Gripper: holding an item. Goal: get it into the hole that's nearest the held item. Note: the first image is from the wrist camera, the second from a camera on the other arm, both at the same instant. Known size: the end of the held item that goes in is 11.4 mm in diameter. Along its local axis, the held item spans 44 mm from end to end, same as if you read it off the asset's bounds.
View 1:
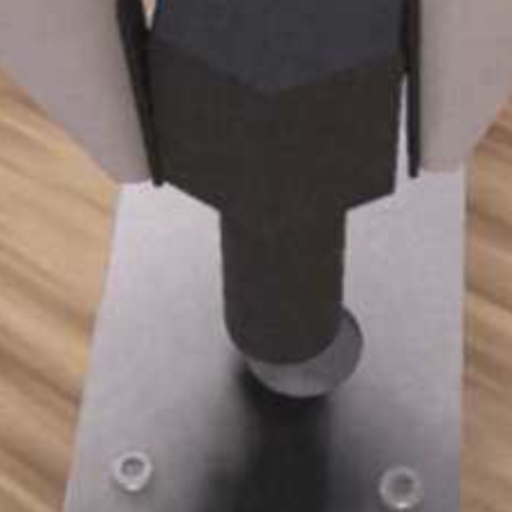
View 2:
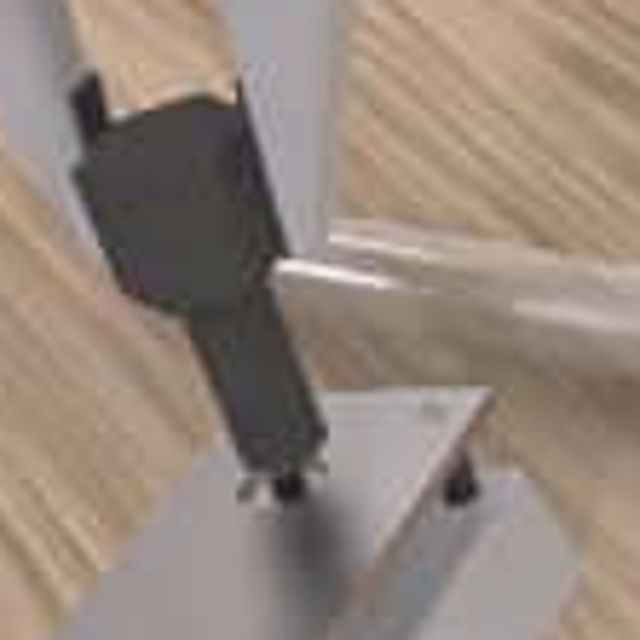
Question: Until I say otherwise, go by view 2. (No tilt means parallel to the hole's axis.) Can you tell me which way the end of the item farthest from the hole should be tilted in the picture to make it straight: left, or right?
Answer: Right
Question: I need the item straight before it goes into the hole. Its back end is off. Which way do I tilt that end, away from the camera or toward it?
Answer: Away from the camera.
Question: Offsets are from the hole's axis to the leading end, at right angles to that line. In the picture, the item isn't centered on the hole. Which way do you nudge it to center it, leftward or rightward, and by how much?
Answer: Leftward, 1.7 mm
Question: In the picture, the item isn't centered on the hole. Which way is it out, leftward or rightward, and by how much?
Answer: Rightward, 1.7 mm
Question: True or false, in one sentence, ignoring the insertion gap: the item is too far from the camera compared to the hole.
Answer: False, it is not too far from the camera.
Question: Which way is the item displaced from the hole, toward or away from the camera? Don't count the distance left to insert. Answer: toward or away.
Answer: toward
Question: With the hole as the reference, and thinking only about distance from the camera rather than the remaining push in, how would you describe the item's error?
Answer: Closer to the camera than the target
